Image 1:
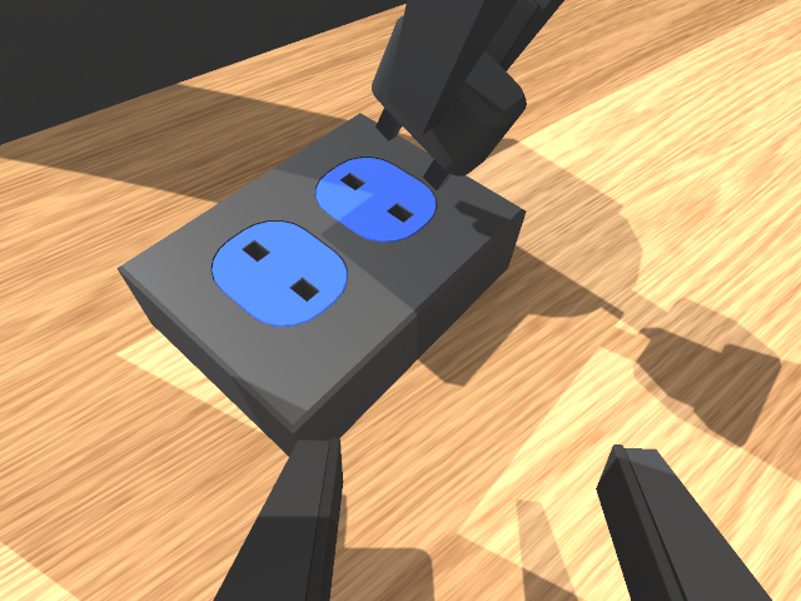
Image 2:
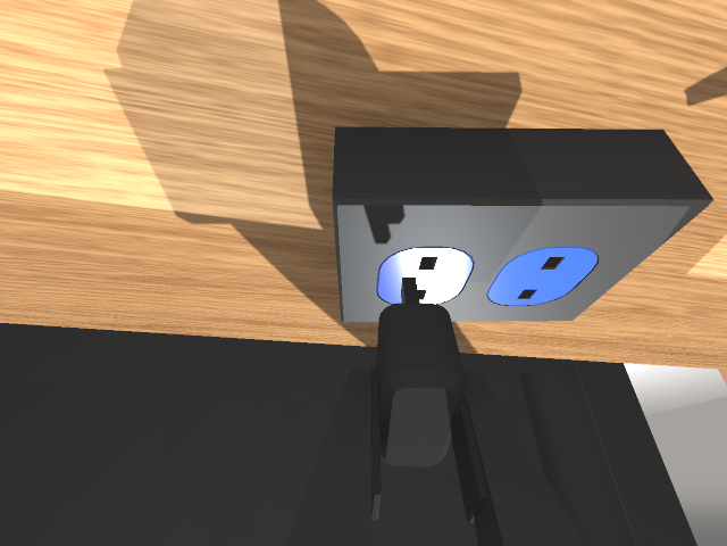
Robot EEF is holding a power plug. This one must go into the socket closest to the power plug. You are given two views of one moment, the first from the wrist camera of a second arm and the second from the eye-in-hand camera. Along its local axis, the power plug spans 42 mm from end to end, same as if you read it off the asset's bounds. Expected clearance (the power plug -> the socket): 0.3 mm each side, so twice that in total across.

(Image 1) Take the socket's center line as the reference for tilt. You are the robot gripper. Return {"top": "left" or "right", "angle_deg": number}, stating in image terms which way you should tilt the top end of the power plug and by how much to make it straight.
{"top": "left", "angle_deg": 17}
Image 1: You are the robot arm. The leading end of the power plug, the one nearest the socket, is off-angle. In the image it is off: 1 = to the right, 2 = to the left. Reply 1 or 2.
2
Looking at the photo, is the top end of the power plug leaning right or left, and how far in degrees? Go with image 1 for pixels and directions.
Right, 17°
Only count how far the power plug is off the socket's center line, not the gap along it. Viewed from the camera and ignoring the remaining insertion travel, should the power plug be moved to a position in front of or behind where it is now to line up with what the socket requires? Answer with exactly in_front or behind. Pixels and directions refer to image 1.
in_front
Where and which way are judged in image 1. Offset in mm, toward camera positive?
-2.4 mm
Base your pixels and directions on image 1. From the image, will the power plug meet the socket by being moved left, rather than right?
Yes
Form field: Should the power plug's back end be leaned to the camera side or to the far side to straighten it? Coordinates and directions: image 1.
The back end should be leaned 12° to the far side.
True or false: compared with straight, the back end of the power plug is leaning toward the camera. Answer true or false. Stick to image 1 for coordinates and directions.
true
